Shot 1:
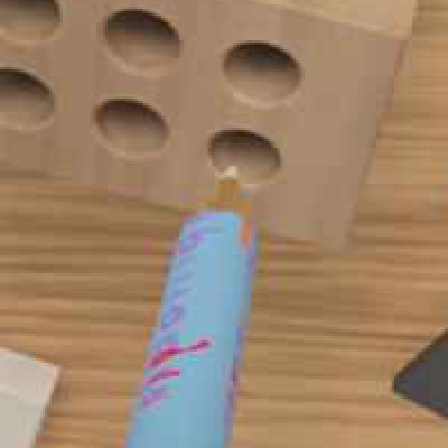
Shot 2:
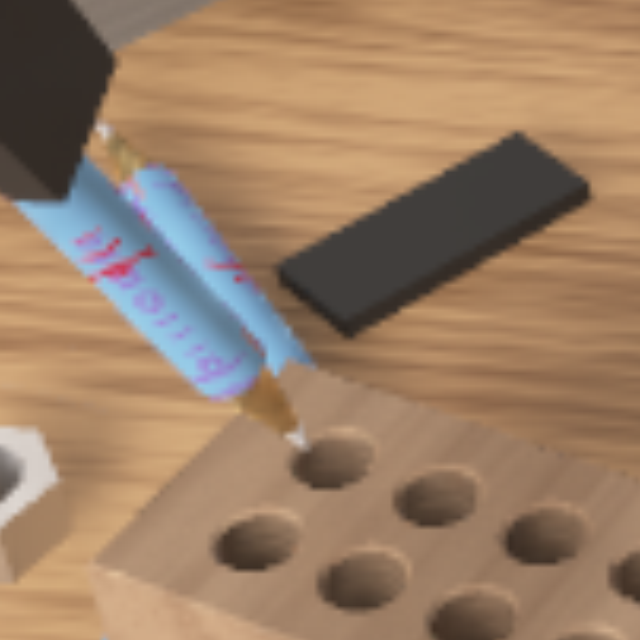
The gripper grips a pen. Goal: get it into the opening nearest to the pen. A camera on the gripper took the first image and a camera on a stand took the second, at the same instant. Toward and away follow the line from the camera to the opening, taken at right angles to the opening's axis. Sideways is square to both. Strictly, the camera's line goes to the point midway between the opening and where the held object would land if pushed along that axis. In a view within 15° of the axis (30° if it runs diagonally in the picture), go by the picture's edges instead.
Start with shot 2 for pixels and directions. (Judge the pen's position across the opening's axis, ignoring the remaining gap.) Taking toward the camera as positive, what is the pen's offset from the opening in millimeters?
3.3 mm
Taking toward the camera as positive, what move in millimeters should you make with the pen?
-3.3 mm
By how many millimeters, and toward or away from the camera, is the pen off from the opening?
3.3 mm toward the camera.
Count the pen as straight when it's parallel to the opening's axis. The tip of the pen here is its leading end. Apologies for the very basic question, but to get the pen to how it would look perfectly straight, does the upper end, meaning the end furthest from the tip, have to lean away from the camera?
Yes
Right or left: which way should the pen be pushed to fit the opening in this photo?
It should be pushed to the right.
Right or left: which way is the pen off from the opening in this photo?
It's off to the left.
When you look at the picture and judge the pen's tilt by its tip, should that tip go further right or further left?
The tip should go further left.
